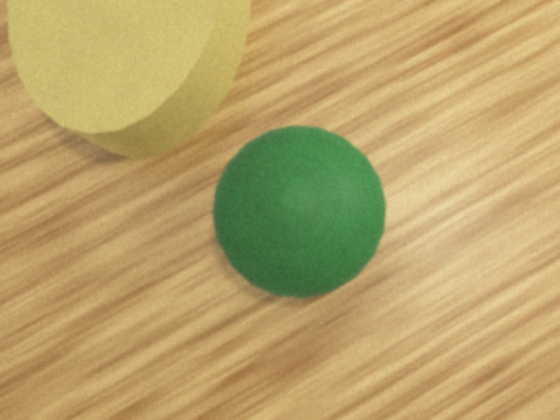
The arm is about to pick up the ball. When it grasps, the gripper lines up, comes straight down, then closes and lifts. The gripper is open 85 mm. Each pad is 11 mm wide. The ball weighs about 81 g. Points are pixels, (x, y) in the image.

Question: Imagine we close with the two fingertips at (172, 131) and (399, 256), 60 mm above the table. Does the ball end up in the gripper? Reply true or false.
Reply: false
